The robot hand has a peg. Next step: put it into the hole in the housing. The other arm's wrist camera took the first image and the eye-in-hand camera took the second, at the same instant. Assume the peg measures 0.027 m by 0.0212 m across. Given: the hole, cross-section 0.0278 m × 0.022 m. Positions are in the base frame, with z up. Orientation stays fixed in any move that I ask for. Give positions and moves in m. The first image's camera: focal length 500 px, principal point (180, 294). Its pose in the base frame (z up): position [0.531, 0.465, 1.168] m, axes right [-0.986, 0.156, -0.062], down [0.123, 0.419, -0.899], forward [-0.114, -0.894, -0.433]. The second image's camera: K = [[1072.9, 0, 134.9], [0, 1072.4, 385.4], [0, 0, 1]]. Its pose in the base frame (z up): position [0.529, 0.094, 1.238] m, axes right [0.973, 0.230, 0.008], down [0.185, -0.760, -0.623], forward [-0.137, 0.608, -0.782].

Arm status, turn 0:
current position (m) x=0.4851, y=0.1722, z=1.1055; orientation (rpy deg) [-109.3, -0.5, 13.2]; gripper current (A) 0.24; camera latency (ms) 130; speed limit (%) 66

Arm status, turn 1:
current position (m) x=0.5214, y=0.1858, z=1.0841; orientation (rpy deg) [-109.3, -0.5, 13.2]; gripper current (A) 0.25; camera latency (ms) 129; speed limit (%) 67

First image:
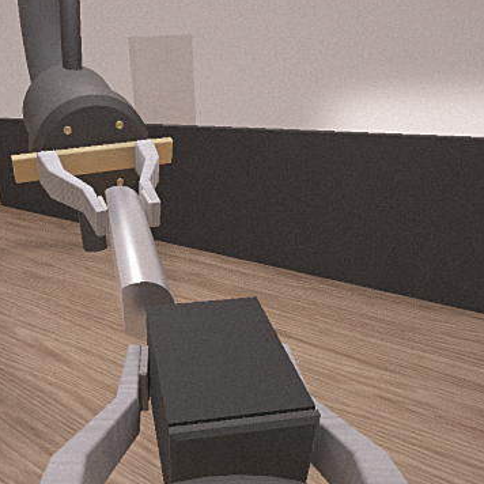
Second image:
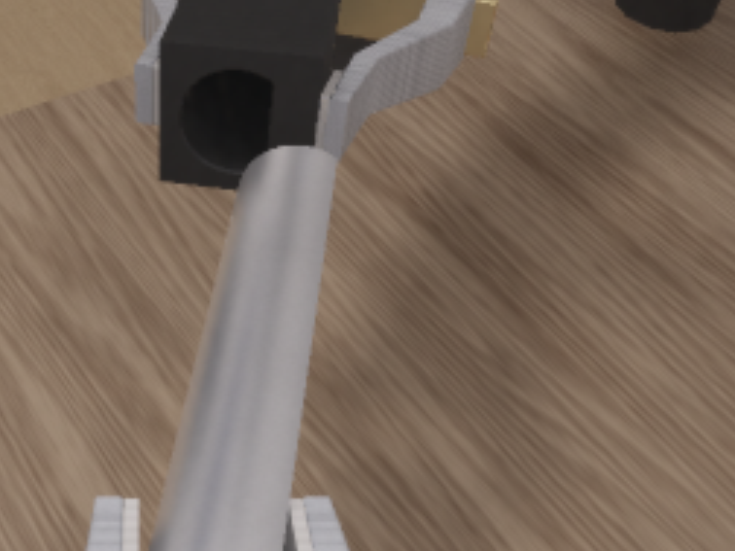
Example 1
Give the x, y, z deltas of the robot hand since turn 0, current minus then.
x=0.0363, y=0.0136, z=-0.0214

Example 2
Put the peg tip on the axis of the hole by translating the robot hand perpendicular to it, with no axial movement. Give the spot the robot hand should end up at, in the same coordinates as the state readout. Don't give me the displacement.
x=0.5028, y=0.1858, z=1.0841

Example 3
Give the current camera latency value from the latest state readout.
129 ms
